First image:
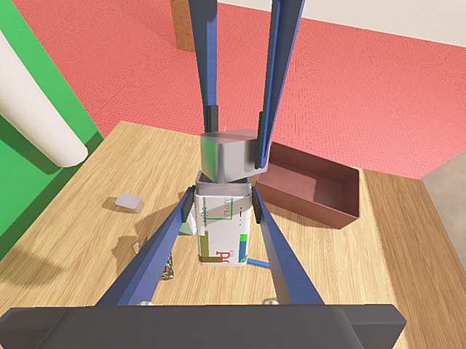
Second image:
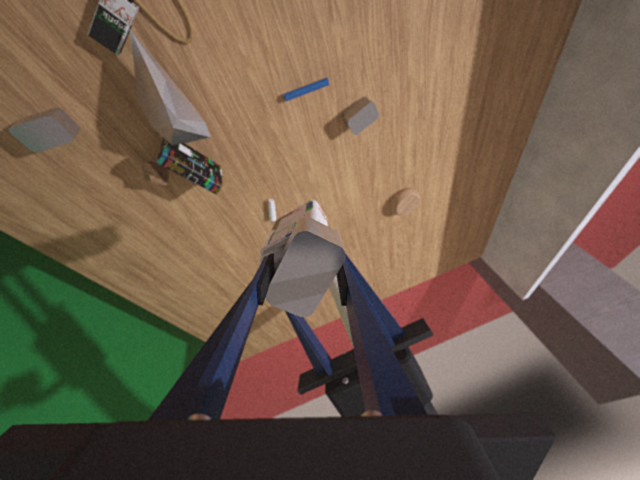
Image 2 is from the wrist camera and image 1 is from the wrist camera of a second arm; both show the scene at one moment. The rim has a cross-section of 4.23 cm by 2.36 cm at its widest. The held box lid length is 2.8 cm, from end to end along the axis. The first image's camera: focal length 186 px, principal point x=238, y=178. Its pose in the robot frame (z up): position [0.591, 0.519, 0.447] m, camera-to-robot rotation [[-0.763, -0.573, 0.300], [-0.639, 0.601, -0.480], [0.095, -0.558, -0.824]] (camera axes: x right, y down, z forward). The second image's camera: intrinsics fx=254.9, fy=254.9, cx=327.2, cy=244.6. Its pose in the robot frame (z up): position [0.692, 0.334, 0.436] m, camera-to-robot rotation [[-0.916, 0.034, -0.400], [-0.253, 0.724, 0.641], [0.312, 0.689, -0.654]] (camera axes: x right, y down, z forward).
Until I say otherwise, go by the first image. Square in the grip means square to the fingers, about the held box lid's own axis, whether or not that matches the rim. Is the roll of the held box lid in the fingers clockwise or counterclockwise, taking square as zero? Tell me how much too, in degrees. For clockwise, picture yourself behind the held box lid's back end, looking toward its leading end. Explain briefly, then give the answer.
Across its leading end, its midline runs from x=207, y=176 to x=258, y=164
Square in the fingers, that would run from x=217, y=182 to x=248, y=160
So it's rolled about 26° clockwise
=> Clockwise, 26 deg
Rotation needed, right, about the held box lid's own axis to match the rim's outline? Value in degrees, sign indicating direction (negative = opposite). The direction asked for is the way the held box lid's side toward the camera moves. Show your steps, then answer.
Across its leading end, its midline runs from x=207, y=176 to x=258, y=164
Matched to the rim, that would run from x=204, y=169 to x=265, y=170
So it's rolled about 33° right
=> -33
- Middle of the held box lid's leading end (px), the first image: x=235, y=170
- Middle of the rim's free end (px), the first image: x=223, y=176
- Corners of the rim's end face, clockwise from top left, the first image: x=199, y=169, x=249, y=171, x=251, y=184, x=194, y=182
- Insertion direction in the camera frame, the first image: [-0.04, 0.89, 0.45]
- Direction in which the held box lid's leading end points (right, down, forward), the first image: [-0.04, 0.89, 0.45]
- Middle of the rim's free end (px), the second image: x=294, y=258
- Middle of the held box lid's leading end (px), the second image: x=306, y=256
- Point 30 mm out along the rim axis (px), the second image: x=290, y=280
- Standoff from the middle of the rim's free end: 6.1 mm
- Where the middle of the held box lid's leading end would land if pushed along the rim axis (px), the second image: x=306, y=252
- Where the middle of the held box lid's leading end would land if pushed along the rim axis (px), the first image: x=234, y=177
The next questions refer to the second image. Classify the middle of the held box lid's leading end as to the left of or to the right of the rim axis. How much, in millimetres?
Right, 7.3 mm
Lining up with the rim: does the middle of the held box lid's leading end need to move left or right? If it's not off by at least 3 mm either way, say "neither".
Left
